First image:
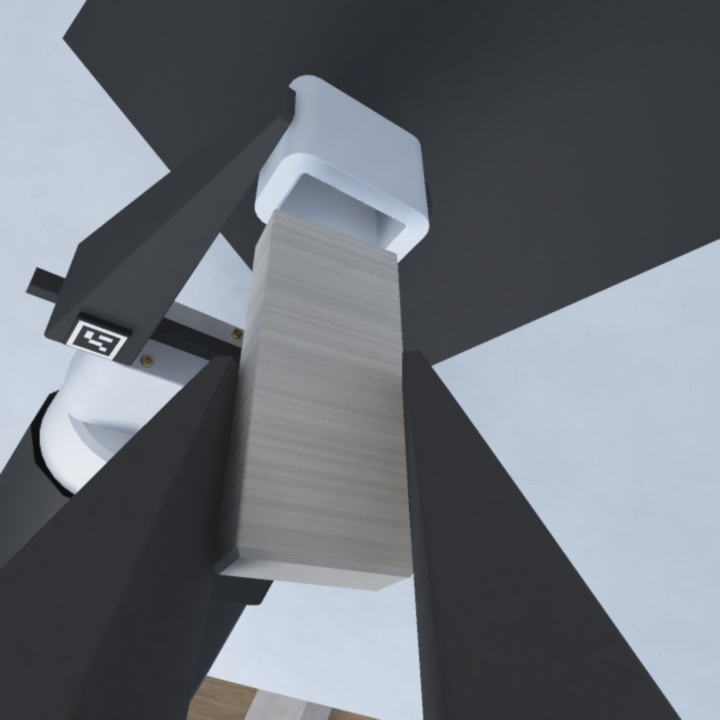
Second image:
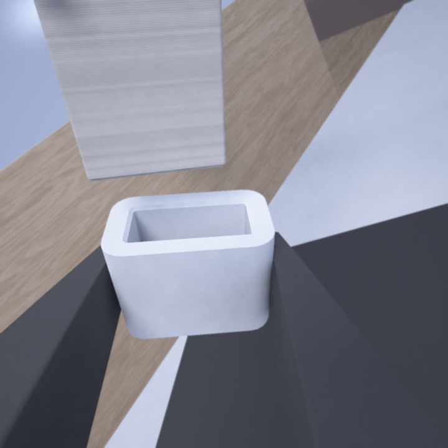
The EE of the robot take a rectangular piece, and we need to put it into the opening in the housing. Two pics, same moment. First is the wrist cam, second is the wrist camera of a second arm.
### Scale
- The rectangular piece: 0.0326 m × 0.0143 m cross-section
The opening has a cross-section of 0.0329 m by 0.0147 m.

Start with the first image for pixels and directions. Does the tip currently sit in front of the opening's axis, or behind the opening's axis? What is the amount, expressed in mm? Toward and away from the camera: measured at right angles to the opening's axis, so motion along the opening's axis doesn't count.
in front, 5.7 mm

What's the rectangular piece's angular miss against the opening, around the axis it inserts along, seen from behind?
6 degrees counterclockwise

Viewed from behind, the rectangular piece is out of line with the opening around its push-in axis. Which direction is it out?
Counterclockwise

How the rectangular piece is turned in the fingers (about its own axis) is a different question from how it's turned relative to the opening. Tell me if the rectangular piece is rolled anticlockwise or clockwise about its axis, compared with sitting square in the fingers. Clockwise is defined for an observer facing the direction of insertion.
clockwise
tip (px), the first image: (327, 248)
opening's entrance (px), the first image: (343, 220)
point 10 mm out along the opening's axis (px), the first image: (343, 246)
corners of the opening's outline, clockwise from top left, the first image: (303, 174), (407, 228), (377, 259), (277, 212)
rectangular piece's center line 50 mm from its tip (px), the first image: (320, 427)
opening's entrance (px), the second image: (189, 219)
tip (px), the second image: (158, 162)
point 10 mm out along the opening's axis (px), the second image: (186, 188)
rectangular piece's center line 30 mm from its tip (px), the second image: (136, 28)
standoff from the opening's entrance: 16.6 mm
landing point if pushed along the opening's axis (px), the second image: (166, 214)
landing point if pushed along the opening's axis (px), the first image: (328, 203)
